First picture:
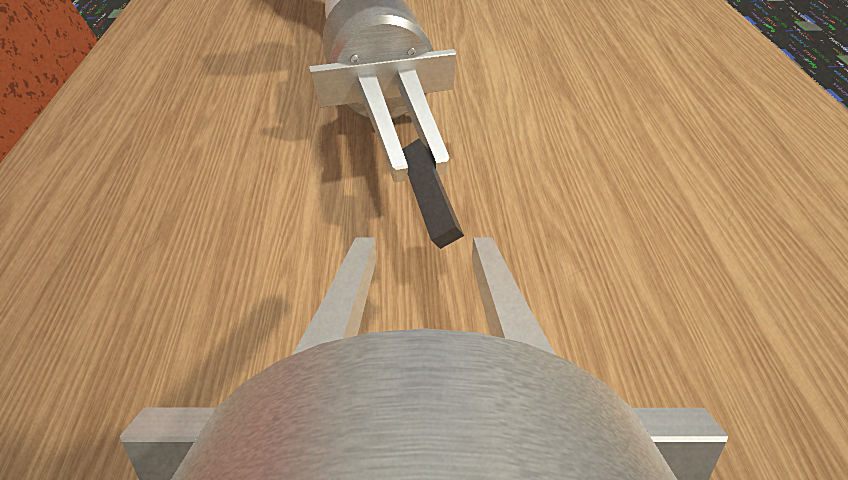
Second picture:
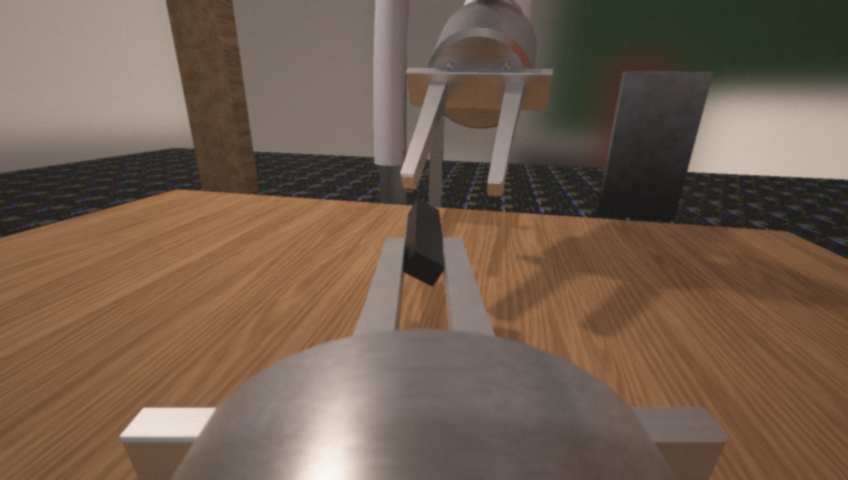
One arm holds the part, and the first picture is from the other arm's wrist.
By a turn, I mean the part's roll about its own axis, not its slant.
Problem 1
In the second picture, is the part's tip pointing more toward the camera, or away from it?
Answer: away
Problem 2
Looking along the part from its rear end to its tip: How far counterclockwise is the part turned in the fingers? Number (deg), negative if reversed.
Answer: -30
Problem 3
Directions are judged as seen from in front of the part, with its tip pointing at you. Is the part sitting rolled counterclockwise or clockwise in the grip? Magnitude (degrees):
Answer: counterclockwise, 30 degrees
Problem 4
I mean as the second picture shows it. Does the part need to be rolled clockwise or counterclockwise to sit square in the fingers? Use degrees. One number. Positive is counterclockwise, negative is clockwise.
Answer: 30
